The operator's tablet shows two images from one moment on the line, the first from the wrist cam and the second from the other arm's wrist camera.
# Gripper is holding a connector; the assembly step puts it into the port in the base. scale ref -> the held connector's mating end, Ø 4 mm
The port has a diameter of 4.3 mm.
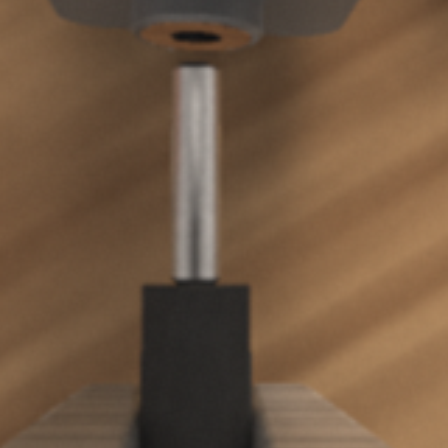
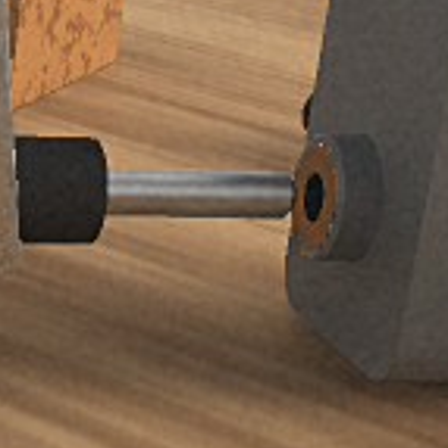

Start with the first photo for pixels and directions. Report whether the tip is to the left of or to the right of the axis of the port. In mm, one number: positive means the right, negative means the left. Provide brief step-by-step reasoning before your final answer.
Tip at (196, 64), port at (196, 36)
Gap along the axis ≈ 2.3 mm
Pushed straight in, it lands at (197, 36)
Its miss has a component of 1.3 px to the right
Scale that way ≈ 12.15 px/mm
Offset = 1.3 / 12.15 = 0.1 mm
=> 0.1
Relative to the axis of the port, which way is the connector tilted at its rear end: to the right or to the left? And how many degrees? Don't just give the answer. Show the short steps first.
Tip at (196, 64)
20 mm back along its center line: (196, 310)
If it were straight, that would be at (184, 309)
The difference has a component of 11.6 px to the right
At about 12.44 px/mm, that's 11.6 / 12.44 = 0.9 mm
Its rear end leans asin(0.9 / 20) = 3° that way, so its tip points to the left
=> 3° right
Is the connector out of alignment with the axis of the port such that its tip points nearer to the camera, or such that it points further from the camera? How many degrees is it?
0°
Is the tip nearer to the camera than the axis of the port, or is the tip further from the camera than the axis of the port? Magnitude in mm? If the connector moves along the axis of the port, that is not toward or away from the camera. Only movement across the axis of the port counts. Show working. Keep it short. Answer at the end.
The first photo: tip at (196, 64), port at (196, 36)
The second photo: tip at (289, 195), port at (314, 197)
Let g be the gap along the axis, d the offset away from the first photo's camera, and s the offset to the right in the first photo
s ≈ 0.1 mm
In the first photo it looks 2.3 mm out along the axis: 0.97 g + 0.25 d = 2.3
In the second photo it looks 0.0 mm across the axis (down is positive): 0.96 d + 0.26 s = 0.0
Solving: g = 2.4 mm, d = 0.0 mm
=> 0.0 mm
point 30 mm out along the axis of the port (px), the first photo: (178, 406)
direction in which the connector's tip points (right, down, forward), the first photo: [0.00, -1.00, 0.08]
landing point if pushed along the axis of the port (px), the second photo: (314, 196)
